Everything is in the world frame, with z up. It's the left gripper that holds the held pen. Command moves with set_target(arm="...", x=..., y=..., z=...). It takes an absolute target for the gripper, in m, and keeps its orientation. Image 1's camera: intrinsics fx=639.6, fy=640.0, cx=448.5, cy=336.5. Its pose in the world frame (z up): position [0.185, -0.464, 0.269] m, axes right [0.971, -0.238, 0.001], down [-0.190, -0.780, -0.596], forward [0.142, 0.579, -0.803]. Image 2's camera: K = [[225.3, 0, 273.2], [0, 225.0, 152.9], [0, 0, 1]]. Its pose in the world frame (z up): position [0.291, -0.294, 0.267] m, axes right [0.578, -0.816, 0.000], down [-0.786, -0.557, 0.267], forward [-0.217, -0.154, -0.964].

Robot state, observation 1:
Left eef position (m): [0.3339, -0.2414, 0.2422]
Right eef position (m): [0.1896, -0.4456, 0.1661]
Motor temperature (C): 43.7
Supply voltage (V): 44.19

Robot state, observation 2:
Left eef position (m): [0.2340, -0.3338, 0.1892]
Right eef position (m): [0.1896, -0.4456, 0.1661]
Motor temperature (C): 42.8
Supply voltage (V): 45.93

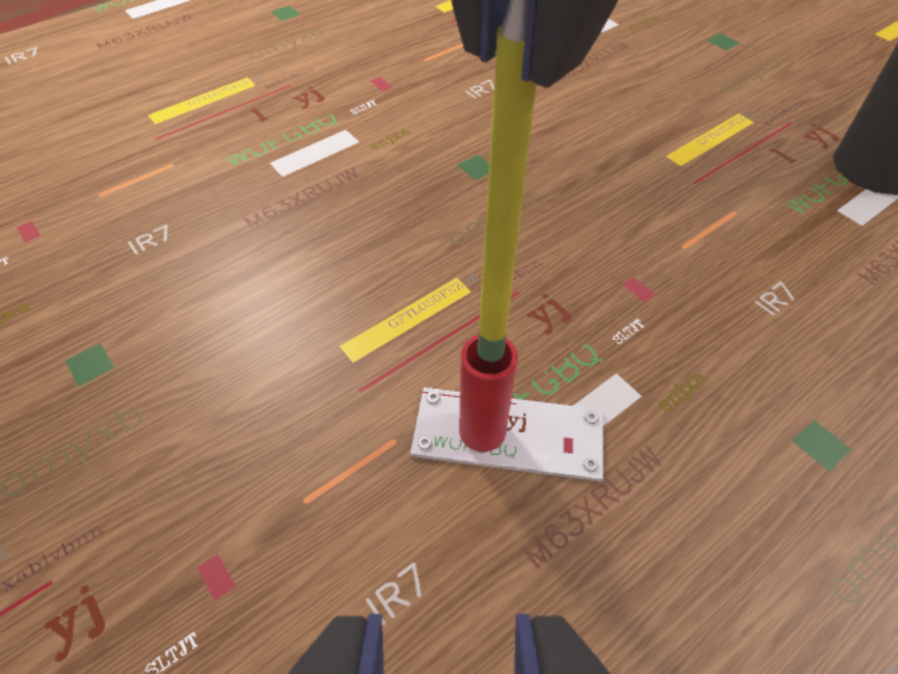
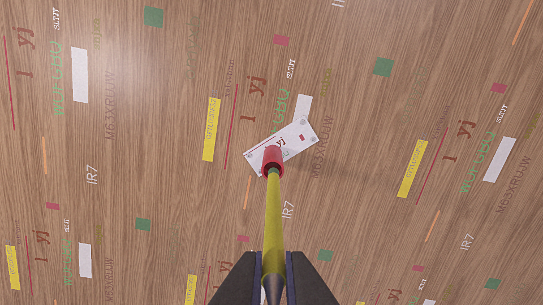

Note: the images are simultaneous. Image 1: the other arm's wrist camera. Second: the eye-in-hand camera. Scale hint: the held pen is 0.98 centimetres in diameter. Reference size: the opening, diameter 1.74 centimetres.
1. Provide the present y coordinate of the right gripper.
-0.4456
